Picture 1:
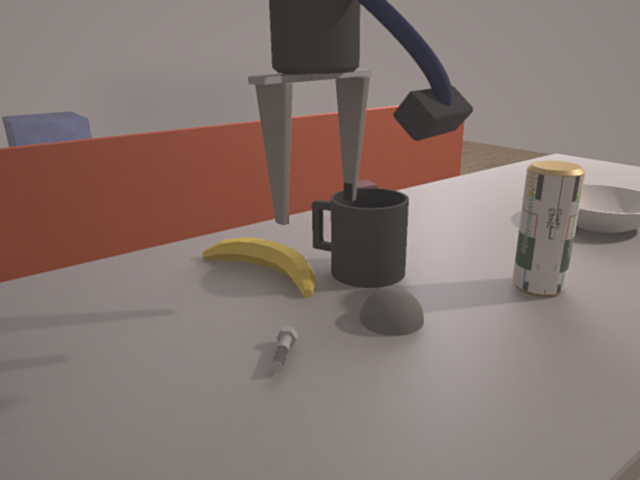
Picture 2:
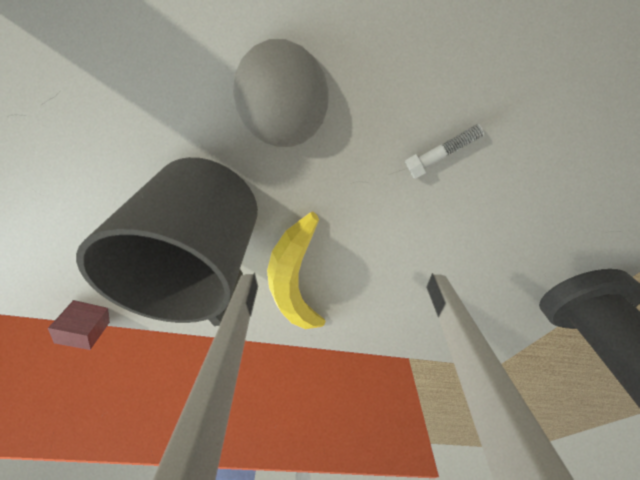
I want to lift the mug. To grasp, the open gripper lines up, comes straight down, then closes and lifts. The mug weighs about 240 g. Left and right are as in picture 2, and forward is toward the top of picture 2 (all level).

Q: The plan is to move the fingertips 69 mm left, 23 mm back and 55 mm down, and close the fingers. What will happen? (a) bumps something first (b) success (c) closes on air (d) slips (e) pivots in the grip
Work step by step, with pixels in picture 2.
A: Open fingertips: (181, 241) and (299, 241)
Their height above the table: 51 mm
Way in: clear.
The fingers overlap it by 39 mm from their tips.
Width at the pads: 3 mm
Once gripped, the pads press on it head-on.
Weight: about 240 g
Center of mass: (195, 237), 40 mm horizontally from the middle of where it's gripped
The pads can hold that.
Answer: b

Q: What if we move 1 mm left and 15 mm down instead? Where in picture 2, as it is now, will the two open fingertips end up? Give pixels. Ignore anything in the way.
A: (260, 259) and (418, 259)

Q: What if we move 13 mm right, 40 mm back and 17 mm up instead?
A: (285, 351) and (441, 352)
